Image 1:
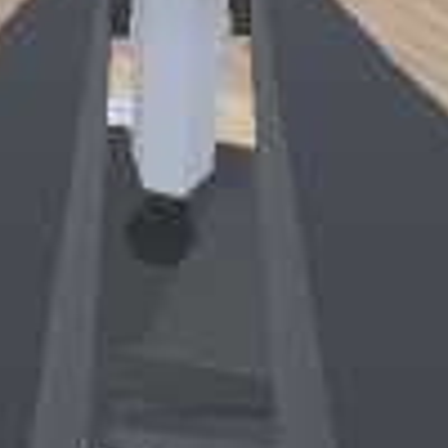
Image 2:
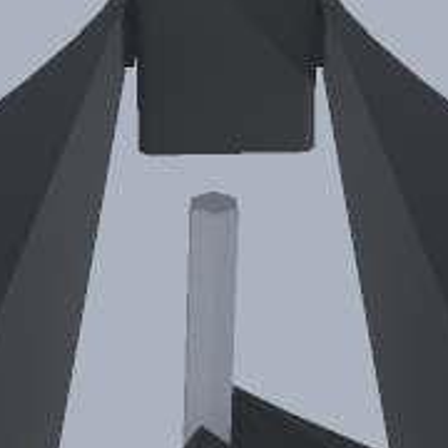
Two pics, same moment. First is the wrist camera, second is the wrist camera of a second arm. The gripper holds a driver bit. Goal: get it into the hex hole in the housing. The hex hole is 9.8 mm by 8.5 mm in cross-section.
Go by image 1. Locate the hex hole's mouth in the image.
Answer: (162, 231)
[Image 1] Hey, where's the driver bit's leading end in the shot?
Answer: (172, 163)
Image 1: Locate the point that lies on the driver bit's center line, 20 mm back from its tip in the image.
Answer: (175, 71)
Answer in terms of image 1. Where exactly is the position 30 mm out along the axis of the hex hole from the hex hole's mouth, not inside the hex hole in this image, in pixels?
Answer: (159, 114)
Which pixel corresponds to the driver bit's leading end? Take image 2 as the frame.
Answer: (214, 202)
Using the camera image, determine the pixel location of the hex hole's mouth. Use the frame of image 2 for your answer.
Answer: (218, 109)
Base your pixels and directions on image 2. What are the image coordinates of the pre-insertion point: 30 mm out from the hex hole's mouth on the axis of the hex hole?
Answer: (219, 265)
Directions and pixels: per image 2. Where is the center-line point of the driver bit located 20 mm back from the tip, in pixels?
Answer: (210, 305)
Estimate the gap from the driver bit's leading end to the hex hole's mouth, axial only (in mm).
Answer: 17.0
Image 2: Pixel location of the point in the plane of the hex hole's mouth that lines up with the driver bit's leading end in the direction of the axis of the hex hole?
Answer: (213, 112)
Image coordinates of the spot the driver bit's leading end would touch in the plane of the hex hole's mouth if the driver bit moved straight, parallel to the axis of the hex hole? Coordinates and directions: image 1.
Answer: (173, 227)
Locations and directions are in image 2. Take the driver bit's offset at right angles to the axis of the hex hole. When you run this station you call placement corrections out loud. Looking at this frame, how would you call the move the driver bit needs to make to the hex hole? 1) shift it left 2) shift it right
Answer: 2
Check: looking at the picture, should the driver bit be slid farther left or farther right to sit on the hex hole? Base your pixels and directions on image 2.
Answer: Farther right
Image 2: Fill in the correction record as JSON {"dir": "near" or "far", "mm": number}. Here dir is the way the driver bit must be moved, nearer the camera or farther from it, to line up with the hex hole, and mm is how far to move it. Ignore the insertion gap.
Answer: {"dir": "far", "mm": 1.3}
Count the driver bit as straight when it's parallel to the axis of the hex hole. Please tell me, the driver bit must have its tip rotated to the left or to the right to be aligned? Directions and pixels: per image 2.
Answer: To the left.
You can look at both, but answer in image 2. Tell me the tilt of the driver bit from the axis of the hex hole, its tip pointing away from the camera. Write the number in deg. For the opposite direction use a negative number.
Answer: 1
